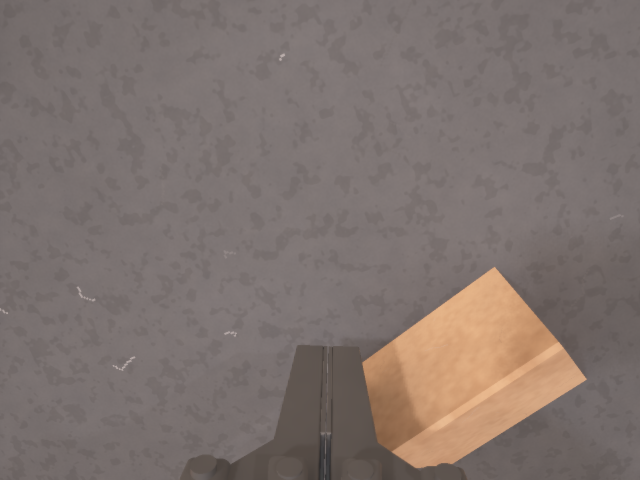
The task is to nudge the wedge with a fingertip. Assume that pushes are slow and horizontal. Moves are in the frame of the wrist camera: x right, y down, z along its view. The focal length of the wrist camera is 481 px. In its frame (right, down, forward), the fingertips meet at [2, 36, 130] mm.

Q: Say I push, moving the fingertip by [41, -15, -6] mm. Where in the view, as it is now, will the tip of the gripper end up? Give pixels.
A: [488, 320]

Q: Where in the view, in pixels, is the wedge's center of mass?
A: [469, 383]

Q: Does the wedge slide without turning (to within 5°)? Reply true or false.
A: false

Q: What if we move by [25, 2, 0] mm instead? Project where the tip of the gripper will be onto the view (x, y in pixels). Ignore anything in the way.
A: [419, 377]

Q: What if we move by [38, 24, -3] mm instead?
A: [470, 465]

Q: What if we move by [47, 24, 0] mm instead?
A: [500, 459]

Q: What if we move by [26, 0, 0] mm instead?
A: [422, 370]

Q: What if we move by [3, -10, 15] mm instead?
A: [336, 325]

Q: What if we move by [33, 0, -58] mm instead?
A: [551, 478]

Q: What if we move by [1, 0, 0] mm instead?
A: [329, 371]
